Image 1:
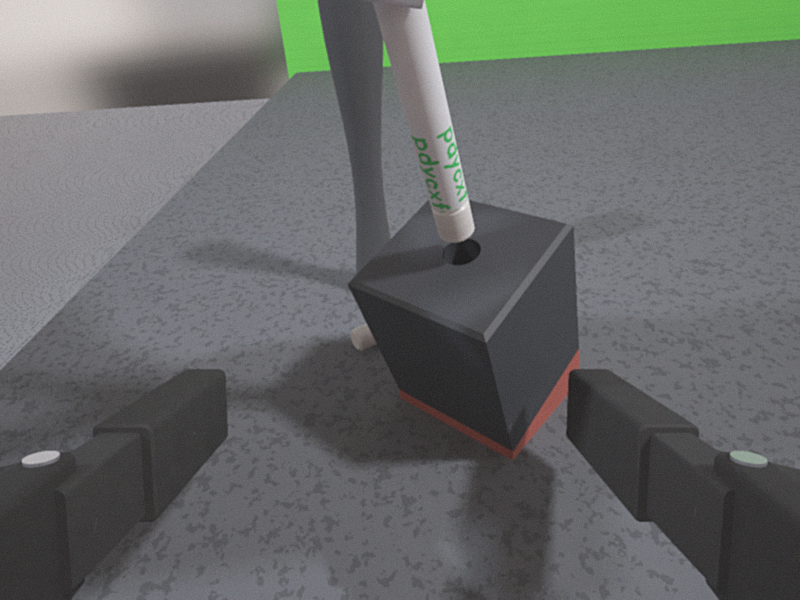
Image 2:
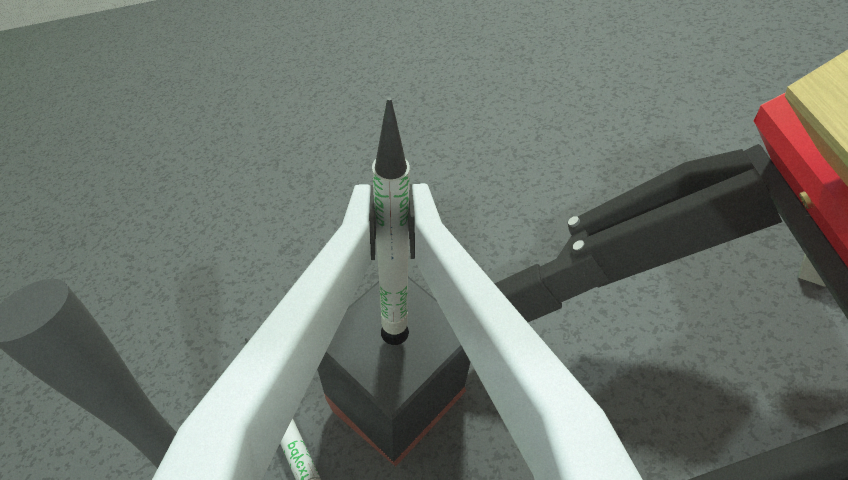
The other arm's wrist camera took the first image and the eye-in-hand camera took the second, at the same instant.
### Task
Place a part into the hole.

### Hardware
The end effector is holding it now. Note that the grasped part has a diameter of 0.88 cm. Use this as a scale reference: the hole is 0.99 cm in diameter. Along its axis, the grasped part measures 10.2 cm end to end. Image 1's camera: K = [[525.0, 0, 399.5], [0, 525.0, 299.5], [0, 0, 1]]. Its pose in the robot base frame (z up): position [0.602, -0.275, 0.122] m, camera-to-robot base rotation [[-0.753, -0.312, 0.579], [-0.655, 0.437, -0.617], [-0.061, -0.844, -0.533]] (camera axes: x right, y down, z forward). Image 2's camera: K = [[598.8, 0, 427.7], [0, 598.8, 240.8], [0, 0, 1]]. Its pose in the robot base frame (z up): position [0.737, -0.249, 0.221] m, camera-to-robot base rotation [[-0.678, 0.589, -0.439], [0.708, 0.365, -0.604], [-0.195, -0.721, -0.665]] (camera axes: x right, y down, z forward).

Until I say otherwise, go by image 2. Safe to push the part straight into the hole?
Yes. It's lined up and straight, so slide it straight in.
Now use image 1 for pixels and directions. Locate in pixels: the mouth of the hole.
(461,251)
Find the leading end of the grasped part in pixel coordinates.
(457,233)
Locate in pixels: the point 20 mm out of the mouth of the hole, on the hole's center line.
(445,187)
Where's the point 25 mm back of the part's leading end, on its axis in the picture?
(435,145)
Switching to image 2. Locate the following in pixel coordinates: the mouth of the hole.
(394,332)
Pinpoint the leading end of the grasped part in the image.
(394,324)
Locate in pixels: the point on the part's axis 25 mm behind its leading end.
(393,287)
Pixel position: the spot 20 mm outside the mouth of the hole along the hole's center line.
(394,305)
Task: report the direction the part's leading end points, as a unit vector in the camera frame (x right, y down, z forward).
[-0.04, 0.57, 0.82]
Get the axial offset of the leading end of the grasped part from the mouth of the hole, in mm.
6.0 mm
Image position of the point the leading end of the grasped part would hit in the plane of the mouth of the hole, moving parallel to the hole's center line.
(394,332)
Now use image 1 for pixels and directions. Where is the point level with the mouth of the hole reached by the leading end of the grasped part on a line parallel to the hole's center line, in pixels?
(461,251)
